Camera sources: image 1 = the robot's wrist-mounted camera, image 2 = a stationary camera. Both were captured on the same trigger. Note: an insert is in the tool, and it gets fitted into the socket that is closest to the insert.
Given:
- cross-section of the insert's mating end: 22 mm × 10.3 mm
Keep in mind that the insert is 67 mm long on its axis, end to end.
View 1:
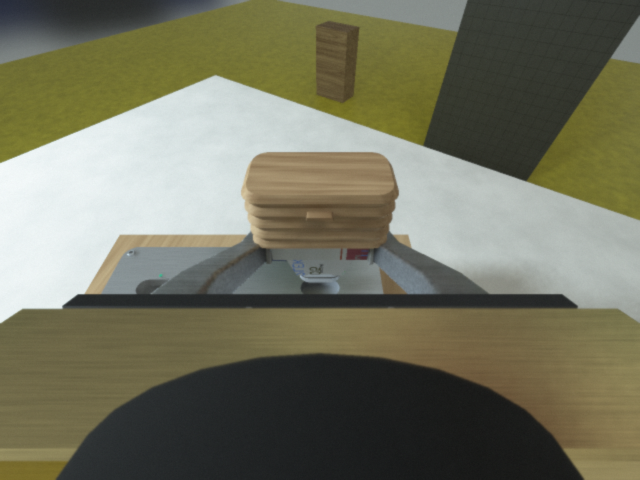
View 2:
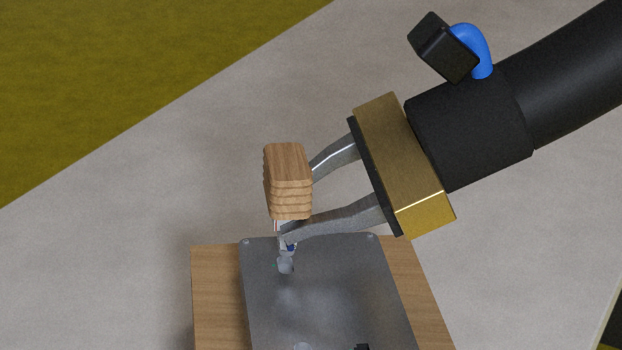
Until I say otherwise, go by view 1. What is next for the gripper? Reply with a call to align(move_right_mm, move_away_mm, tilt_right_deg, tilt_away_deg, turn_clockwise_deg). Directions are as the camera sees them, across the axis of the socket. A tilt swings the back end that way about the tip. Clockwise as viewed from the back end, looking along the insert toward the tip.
align(0.0, 0.0, 0, 0, 0)
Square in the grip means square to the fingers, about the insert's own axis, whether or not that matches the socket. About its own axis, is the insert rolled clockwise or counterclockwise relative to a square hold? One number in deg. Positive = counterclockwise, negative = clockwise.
0
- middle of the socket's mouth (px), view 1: (320, 287)
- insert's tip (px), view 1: (320, 274)
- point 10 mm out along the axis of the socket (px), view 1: (320, 278)
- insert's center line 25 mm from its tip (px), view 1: (320, 245)
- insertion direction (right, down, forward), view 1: [0.00, 0.65, 0.76]
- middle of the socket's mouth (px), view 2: (285, 264)
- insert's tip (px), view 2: (285, 248)
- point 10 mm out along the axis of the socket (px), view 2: (285, 252)
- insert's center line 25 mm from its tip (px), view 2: (286, 216)
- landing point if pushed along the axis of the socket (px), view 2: (285, 264)
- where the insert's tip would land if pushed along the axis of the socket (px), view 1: (320, 287)
